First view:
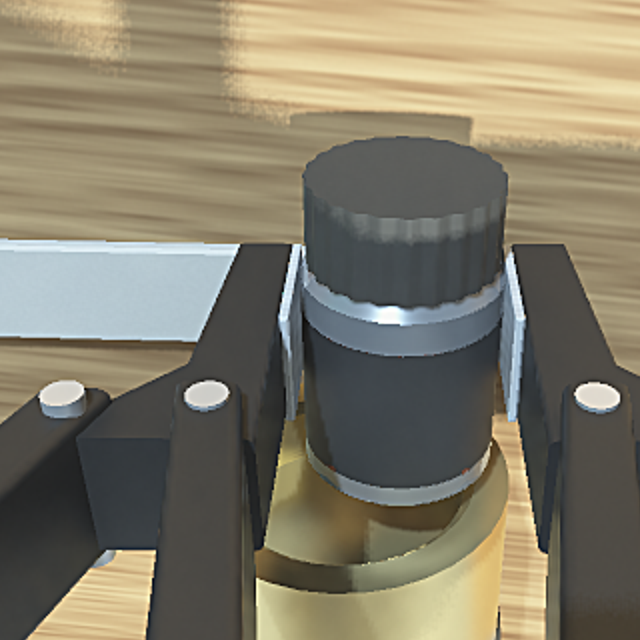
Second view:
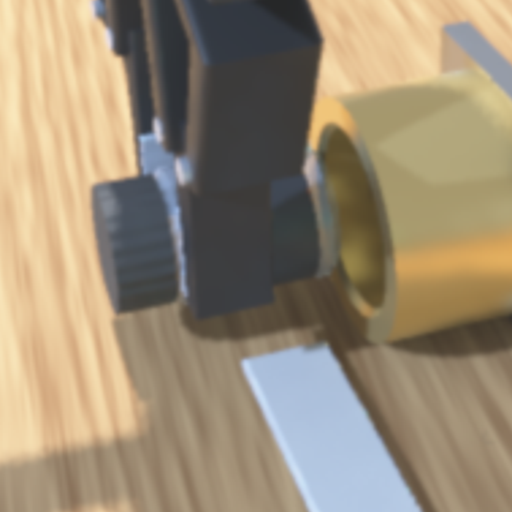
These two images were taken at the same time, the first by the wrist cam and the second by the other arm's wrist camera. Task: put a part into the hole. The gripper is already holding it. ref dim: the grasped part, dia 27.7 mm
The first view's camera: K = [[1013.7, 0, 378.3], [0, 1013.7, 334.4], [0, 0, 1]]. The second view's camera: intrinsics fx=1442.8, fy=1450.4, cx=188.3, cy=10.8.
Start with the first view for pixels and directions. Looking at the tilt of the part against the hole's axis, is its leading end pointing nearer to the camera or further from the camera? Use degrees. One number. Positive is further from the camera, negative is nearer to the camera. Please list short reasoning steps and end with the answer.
If it were straight, the part would be seen about 51° from end-on
It's seen about 51° from end-on
Its back end leans 51 - 51 = 0°
So: 0
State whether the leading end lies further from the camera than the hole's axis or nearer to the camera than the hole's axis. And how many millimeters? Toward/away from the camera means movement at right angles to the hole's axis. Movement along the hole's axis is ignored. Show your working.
The first view: leading end at x=397, y=453, hole at x=345, y=471
The second view: leading end at x=321, y=205, hole at x=349, y=219
Let g be the gap along the axis, d the offset away from the first view's camera, and s the offset to the right in the first view
s ≈ 7.9 mm
In the first view it looks 2.5 mm out along the axis: 0.76 g + 0.64 d - 0.02 s = 2.5
In the second view it looks -3.8 mm across the axis (down is positive): 0.84 d - 0.54 s = -3.8
Solving: g = 3.0 mm, d = 0.6 mm
So: 0.6 mm further
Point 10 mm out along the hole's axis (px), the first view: x=344, y=419
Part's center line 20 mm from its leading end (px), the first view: x=400, y=342
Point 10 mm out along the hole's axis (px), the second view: x=302, y=229
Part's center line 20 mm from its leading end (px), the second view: x=227, y=224
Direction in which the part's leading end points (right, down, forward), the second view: [0.97, -0.16, 0.20]
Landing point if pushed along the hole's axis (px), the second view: x=335, y=202
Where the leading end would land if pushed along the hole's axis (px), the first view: x=397, y=468
